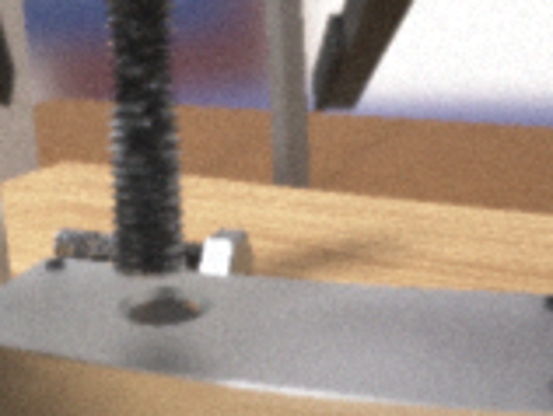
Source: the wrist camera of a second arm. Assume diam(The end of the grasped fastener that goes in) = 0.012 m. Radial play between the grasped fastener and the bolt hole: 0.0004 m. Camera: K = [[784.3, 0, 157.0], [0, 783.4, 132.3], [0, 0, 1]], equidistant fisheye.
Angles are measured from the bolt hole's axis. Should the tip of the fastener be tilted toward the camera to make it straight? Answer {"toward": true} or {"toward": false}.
{"toward": false}

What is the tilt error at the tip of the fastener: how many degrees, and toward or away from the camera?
7° toward the camera

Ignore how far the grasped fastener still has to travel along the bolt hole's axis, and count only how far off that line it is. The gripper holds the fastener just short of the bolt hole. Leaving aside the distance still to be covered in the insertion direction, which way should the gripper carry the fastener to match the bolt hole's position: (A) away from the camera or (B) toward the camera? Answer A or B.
A

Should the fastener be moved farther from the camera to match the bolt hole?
Yes

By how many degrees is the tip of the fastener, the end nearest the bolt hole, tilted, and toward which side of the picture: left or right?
2° to the left

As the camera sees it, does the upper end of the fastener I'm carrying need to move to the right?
No
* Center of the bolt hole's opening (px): (164, 305)
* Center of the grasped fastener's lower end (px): (149, 269)
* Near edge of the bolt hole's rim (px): (166, 321)
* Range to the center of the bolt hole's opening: 13.4 cm
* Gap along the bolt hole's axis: 8.5 mm
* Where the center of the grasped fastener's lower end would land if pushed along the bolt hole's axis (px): (153, 317)
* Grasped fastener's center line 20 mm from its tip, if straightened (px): (140, 148)
